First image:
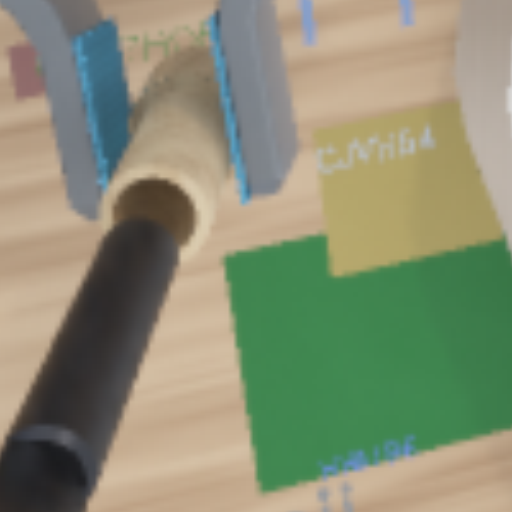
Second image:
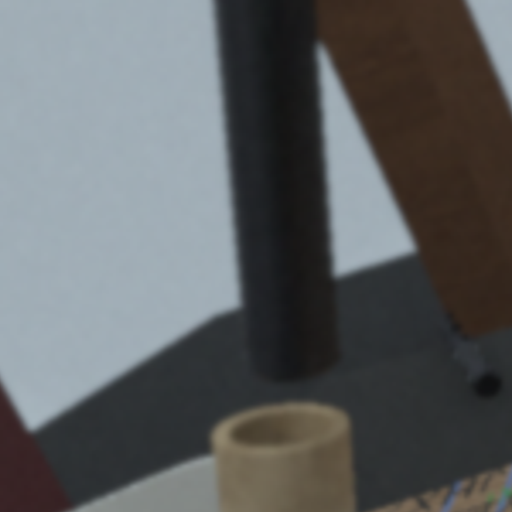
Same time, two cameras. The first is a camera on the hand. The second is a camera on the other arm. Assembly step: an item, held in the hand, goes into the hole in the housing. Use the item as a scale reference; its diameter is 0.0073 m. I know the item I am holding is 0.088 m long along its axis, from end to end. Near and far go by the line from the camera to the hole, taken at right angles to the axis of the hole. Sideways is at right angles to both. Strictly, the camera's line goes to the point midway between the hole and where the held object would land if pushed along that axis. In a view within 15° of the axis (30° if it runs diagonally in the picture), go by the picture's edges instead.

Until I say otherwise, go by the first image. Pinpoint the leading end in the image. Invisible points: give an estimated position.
x=141, y=250
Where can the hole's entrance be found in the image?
x=154, y=216
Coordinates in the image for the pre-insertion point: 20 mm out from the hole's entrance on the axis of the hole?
x=115, y=308
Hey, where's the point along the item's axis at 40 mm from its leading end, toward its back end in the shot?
x=43, y=479
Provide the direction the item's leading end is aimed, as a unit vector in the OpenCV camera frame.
[0.03, -0.36, 0.93]
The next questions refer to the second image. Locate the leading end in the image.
x=294, y=370
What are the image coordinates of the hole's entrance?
x=281, y=427
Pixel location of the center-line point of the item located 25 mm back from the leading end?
x=268, y=52
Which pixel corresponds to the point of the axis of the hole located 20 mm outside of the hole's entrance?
x=260, y=178
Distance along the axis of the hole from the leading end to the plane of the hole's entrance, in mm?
4.3 mm
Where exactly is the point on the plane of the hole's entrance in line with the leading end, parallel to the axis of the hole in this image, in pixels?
x=298, y=420
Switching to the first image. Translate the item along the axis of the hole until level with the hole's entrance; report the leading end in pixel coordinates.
x=149, y=232
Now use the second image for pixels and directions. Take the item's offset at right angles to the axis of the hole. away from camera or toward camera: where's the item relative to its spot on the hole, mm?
away from camera, 1.1 mm
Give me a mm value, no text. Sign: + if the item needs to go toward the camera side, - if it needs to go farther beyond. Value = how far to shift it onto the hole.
1.1
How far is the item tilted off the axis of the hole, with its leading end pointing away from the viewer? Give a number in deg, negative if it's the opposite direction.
0.0
